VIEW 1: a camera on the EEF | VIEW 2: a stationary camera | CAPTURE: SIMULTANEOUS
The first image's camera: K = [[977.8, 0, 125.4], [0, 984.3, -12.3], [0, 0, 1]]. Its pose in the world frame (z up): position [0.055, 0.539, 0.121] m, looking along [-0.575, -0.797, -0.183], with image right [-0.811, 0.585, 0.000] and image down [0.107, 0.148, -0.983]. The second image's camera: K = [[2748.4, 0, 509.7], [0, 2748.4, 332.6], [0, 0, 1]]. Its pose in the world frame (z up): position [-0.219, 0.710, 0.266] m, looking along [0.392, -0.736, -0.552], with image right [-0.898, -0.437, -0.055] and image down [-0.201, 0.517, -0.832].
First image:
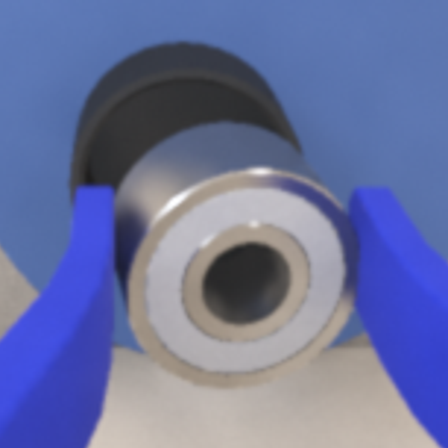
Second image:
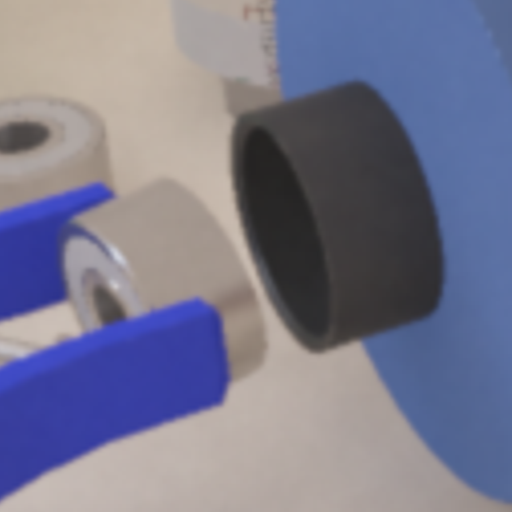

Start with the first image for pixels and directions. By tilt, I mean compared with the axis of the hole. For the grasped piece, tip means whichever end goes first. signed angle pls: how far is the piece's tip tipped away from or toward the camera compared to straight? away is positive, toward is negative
-6°

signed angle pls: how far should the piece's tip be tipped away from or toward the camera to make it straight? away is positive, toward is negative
+6°

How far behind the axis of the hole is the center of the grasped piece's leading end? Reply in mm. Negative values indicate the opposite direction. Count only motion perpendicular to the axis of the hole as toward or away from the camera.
1.3

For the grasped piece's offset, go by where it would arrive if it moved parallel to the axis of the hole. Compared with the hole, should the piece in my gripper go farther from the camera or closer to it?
It should go closer to the camera.
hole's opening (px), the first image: (187, 184)
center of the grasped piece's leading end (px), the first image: (216, 225)
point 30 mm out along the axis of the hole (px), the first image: (203, 278)
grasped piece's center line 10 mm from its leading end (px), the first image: (236, 264)
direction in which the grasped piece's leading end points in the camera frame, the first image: [-0.16, -0.26, 0.95]
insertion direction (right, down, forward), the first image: [0.00, -0.18, 0.98]
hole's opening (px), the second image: (281, 234)
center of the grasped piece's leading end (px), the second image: (204, 275)
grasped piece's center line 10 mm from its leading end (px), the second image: (144, 307)
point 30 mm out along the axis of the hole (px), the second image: (82, 297)
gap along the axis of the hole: 13.2 mm
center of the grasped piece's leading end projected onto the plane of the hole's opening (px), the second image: (290, 248)
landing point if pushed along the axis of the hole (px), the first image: (208, 188)

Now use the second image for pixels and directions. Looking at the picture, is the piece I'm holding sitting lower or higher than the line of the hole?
lower

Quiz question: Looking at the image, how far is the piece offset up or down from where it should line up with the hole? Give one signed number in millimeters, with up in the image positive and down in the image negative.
-2.3 mm

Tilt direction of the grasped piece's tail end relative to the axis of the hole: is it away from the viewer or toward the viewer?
toward

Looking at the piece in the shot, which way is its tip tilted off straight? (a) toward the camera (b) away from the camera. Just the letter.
b
